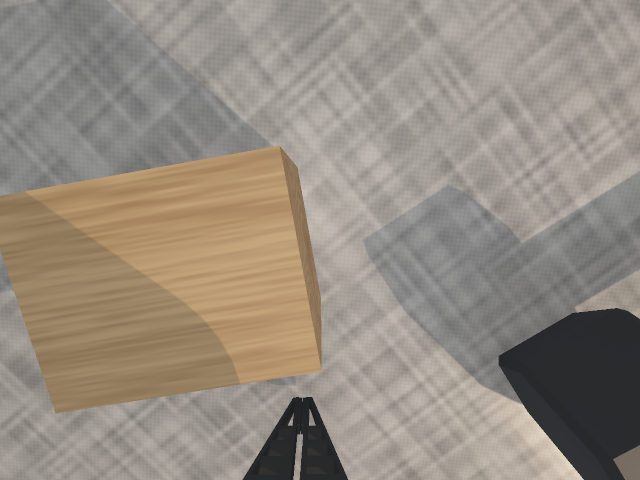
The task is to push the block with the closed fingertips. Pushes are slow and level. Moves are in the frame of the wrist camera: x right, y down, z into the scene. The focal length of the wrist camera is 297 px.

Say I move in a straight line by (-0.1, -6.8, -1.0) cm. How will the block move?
It slides, and turns counterclockwise by about 20° (seen from above).
